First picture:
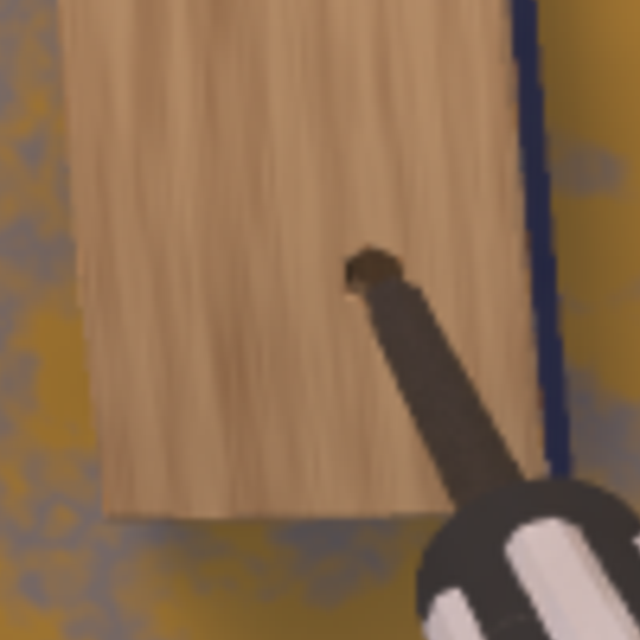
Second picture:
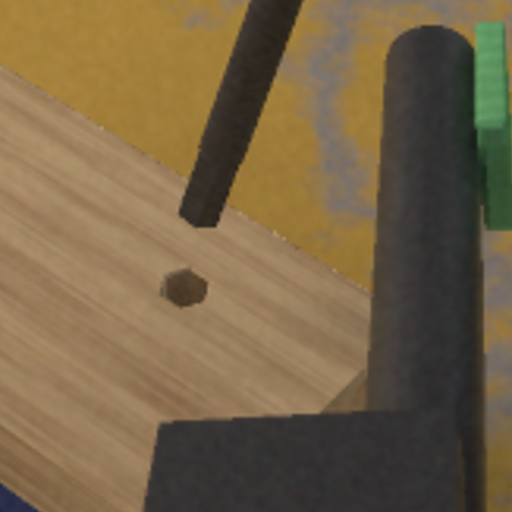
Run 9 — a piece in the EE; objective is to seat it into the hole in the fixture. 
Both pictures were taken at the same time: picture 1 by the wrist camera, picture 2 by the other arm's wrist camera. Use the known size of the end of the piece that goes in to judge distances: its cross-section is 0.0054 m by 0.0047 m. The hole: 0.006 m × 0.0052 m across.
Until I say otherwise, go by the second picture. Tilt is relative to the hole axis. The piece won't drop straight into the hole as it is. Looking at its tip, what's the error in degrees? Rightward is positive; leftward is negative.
-15°
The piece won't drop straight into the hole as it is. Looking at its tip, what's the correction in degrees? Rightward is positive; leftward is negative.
+15°
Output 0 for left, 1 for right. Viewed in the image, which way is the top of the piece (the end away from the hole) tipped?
1
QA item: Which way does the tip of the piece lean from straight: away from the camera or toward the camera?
The tip leans 4° toward the camera.
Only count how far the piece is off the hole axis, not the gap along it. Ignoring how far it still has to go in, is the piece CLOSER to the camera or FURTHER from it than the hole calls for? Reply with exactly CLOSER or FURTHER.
FURTHER
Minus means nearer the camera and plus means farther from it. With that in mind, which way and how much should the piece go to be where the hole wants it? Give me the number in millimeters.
-1.9 mm
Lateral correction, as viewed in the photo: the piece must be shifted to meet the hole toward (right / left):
Left
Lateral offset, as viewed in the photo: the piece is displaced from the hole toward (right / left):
Right
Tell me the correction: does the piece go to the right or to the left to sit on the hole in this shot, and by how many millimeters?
To the left, 1.6 millimeters
